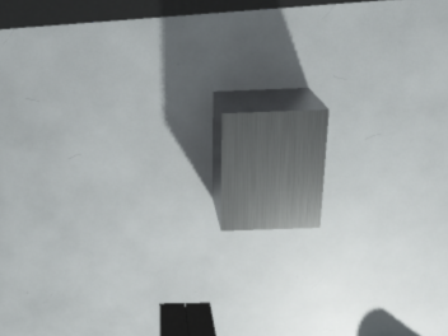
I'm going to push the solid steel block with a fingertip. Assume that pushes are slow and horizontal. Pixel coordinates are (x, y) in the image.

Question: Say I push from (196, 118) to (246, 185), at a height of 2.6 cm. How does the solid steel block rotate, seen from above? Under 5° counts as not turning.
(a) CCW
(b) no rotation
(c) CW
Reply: a
